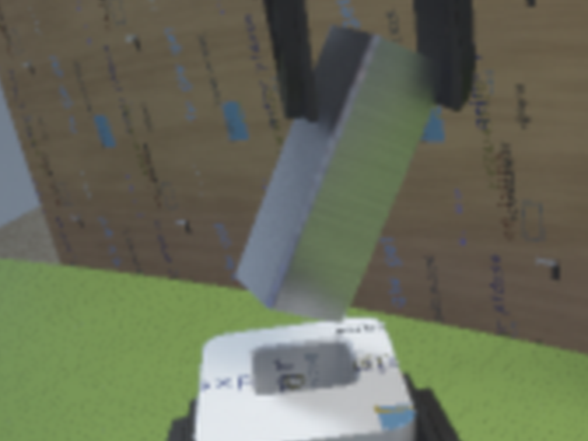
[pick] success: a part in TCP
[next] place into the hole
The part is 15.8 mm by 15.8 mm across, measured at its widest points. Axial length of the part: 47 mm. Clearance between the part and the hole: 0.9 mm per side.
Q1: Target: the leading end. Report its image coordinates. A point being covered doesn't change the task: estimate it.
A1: [288, 298]
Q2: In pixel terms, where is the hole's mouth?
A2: [302, 364]
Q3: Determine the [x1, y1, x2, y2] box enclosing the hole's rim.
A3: [251, 337, 358, 395]
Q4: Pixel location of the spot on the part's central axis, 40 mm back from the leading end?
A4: [374, 83]
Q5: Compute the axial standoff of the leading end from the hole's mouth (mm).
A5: 10.5 mm
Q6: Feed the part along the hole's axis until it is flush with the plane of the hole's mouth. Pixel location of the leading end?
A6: [295, 351]
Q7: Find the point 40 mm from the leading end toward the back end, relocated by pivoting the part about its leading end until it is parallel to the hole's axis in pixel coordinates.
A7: [258, 70]
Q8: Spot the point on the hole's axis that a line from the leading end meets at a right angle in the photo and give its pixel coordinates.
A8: [295, 309]
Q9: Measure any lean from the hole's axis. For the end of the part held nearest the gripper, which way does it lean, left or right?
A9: right
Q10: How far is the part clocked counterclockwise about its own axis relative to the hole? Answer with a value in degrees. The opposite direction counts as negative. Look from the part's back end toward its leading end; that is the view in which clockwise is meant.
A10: 21.4
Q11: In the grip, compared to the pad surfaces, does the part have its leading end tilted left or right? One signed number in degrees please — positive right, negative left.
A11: -26.9
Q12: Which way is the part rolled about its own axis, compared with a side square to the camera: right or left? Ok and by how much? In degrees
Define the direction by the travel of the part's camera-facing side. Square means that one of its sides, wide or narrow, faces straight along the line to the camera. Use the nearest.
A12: right, 30.7 degrees
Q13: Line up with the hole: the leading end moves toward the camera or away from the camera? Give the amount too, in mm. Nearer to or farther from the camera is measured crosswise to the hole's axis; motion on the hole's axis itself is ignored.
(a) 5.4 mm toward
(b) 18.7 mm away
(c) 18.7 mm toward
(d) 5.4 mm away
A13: a
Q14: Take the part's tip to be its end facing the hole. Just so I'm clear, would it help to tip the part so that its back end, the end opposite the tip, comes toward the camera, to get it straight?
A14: Yes
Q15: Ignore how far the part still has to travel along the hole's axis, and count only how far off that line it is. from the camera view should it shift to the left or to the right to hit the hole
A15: to the right
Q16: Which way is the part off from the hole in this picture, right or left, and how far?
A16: Left, 1.0 mm
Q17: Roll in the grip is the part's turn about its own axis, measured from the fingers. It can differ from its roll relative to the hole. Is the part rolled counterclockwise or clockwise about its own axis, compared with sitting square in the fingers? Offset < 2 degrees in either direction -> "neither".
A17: counterclockwise
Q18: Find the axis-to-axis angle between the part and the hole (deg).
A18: 27.9 degrees
